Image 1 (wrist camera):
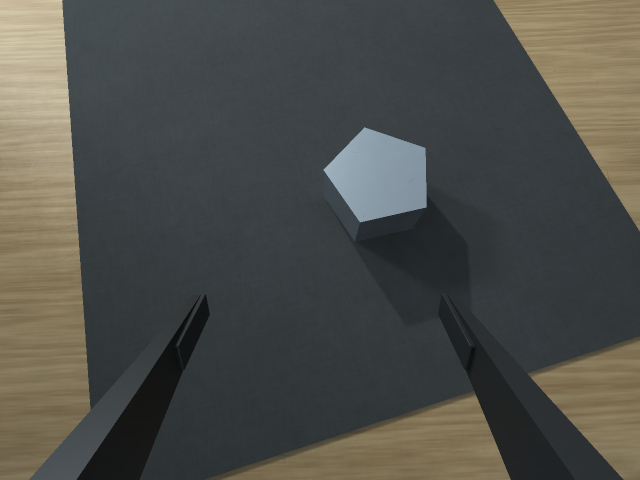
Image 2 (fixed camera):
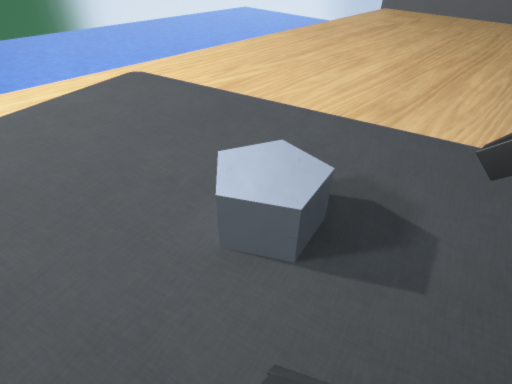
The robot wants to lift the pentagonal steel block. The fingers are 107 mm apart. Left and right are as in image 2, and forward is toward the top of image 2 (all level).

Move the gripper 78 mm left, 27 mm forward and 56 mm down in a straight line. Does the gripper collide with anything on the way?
Yes.
